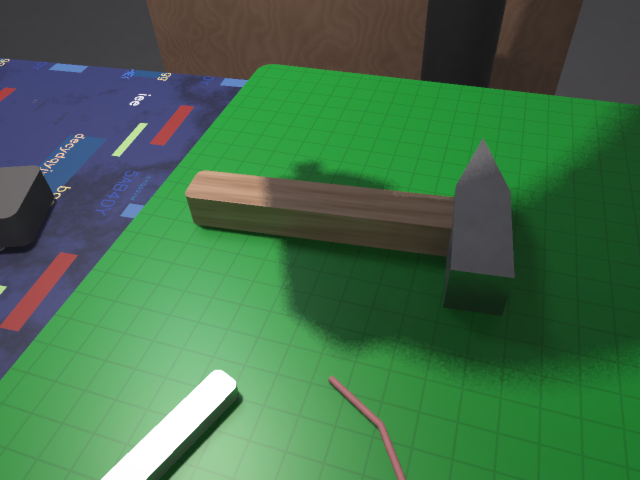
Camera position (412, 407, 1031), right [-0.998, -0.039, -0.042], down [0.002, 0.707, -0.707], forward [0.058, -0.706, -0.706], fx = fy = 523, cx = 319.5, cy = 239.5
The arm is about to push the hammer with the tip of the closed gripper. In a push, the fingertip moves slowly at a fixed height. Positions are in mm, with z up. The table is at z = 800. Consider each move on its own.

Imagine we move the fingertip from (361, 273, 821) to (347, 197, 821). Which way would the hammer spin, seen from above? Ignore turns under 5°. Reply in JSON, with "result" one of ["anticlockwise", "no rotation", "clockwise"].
{"result": "no rotation"}

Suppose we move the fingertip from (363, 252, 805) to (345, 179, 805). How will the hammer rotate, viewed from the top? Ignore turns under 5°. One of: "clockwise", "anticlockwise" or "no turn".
no turn

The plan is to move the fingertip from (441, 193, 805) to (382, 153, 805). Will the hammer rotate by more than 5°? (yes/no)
yes

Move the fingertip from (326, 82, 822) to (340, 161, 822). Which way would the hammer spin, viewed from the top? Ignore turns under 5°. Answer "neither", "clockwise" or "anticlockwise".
clockwise

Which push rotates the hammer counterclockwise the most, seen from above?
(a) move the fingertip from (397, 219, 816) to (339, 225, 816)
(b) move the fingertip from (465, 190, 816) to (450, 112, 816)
(a)

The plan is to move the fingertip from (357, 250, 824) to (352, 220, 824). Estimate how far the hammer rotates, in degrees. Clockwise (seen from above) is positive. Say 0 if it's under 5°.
0

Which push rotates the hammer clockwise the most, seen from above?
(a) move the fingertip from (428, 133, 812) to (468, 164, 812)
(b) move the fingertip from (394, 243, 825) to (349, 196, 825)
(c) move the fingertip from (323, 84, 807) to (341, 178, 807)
(c)
